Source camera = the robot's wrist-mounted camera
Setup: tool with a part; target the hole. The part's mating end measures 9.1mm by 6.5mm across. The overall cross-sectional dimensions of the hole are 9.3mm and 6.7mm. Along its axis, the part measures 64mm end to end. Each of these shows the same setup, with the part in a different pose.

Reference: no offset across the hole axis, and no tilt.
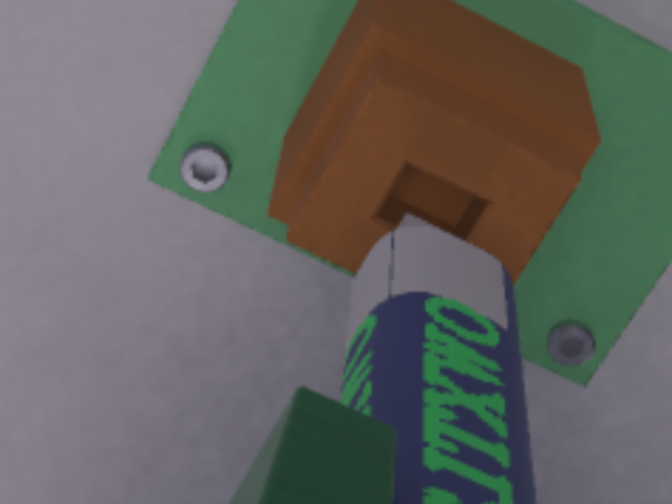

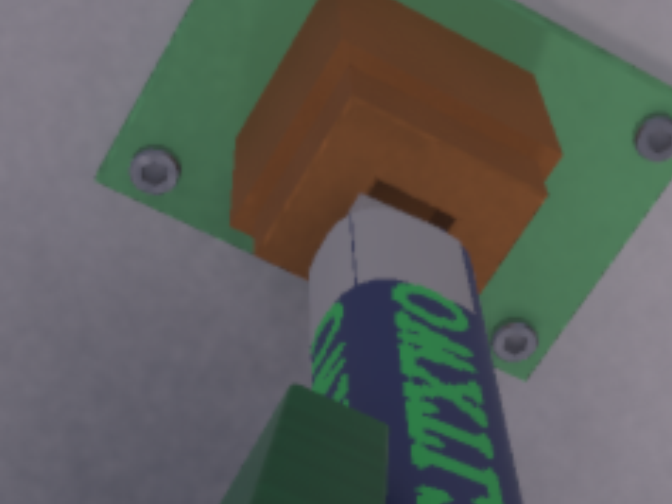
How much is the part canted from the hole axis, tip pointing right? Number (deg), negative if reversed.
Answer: 0
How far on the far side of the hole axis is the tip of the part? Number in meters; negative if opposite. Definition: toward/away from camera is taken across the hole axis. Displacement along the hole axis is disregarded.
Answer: -0.005
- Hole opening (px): x=400, y=227

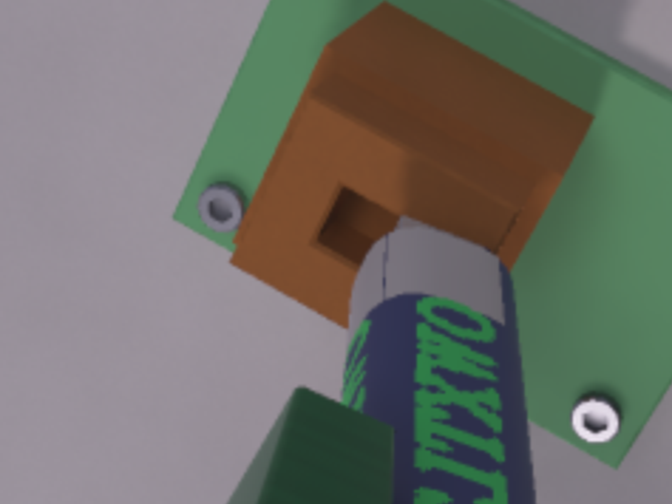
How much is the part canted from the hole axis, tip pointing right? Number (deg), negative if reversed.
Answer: -14
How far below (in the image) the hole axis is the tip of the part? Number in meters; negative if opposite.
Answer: 0.001
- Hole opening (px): x=369, y=238

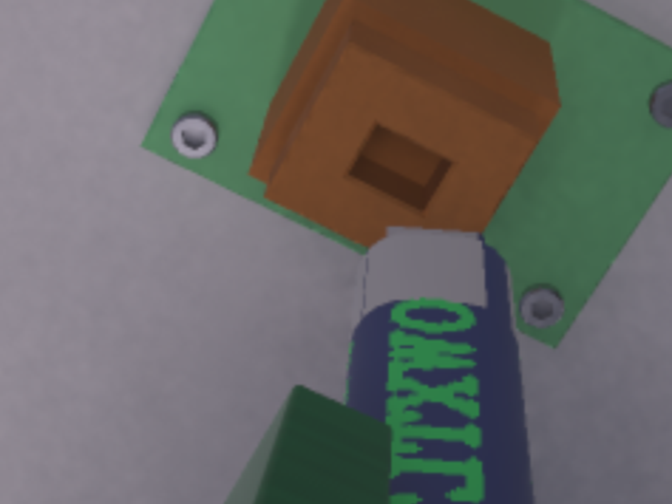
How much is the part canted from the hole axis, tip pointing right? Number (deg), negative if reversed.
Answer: -1
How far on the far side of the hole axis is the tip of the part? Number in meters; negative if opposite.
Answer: -0.001
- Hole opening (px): x=400, y=170

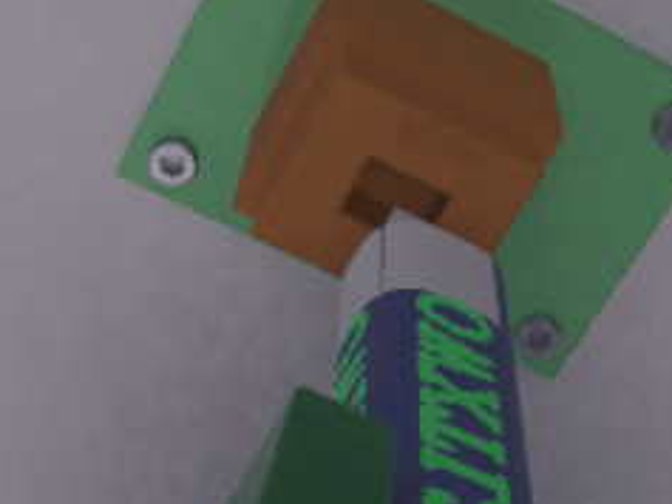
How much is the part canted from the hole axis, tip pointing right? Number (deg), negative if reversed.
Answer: -1
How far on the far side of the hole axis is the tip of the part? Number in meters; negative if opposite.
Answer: -0.001
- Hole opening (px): x=395, y=205

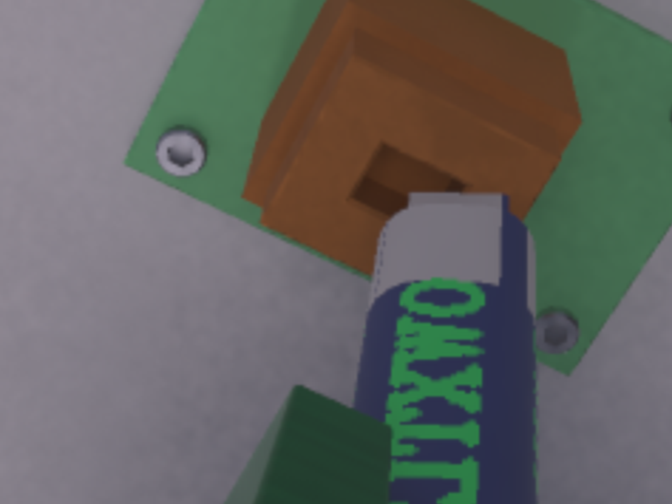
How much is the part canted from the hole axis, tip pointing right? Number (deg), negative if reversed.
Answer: 3
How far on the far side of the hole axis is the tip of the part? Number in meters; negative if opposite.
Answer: -0.001
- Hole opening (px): x=409, y=193

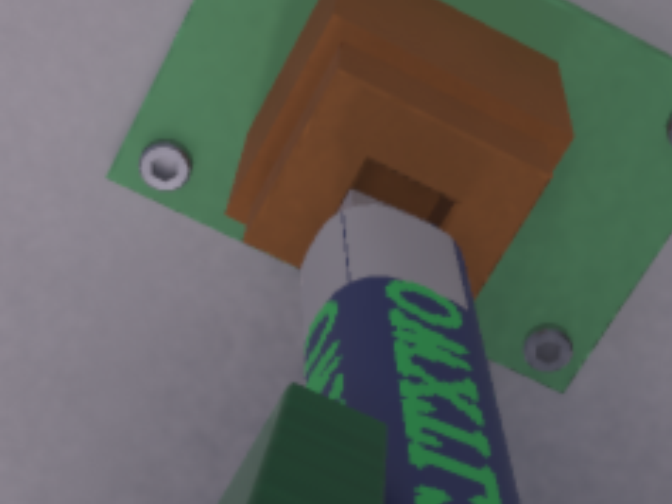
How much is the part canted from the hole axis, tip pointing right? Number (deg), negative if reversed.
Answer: -6
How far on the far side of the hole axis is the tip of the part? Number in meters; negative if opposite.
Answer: 0.001
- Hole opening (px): x=395, y=211

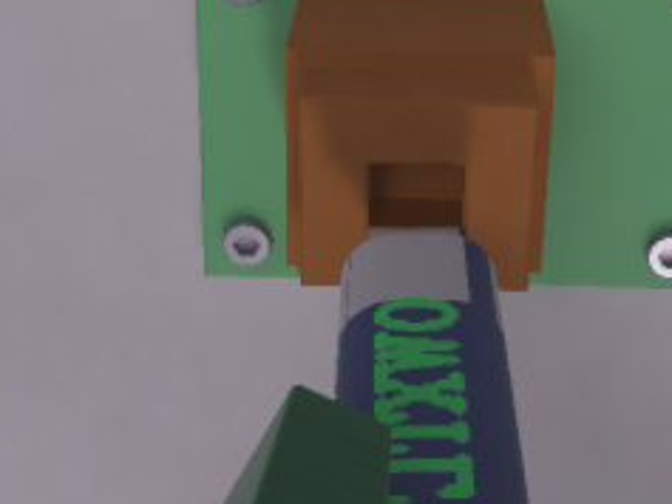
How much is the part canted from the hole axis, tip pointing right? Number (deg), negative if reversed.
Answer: -2
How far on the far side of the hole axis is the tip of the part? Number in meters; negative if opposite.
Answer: 0.003
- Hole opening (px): x=416, y=198
